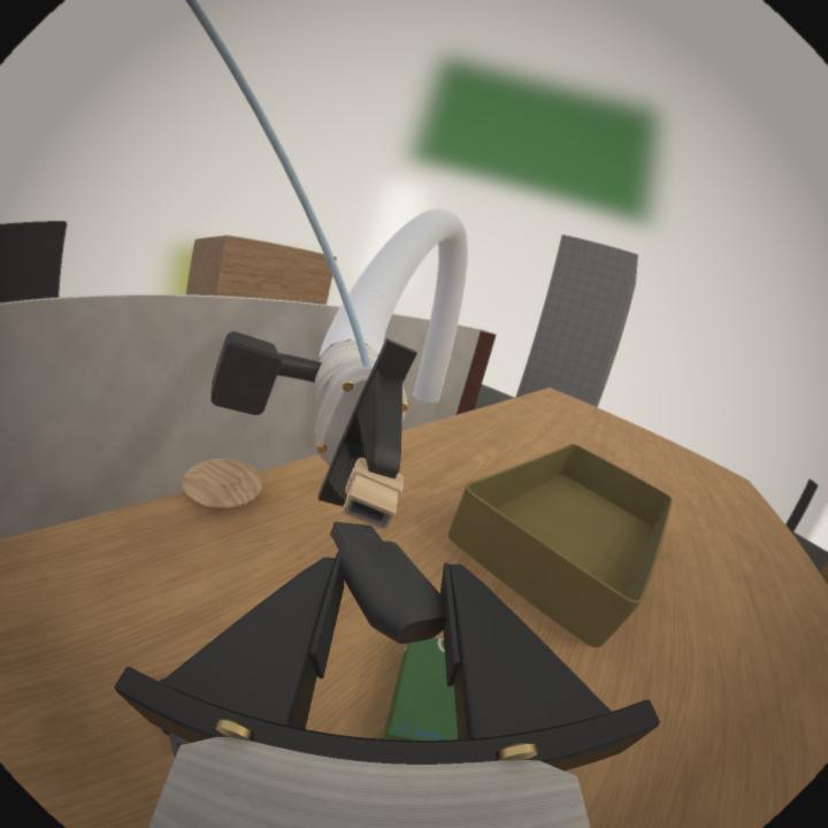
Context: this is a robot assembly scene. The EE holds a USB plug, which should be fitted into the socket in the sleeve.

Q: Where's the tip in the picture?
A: (351, 529)
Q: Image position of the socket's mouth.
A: (368, 513)
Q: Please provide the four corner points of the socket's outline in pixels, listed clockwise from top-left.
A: (352, 499), (390, 515), (383, 527), (347, 511)
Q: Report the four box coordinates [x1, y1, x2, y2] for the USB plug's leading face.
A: [329, 520, 371, 537]
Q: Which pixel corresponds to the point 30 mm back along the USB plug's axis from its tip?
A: (401, 602)
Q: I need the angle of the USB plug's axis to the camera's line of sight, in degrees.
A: 41°
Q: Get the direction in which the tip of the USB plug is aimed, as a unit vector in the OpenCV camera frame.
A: [-0.50, -0.28, 0.82]
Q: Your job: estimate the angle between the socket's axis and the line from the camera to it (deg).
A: 35°
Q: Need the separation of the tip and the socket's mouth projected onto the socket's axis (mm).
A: 10.1 mm
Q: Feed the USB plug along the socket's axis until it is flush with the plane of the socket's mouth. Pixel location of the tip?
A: (356, 510)
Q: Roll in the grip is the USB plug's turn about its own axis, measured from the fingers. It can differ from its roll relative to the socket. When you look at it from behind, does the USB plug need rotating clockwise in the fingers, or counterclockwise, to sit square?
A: counterclockwise
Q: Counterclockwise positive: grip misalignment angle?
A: -22°
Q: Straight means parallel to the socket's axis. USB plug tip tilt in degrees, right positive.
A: -30
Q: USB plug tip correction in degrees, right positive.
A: 30
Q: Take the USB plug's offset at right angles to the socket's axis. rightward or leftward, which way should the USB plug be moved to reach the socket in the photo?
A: rightward
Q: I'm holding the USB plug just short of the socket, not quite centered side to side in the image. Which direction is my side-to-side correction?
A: Rightward.
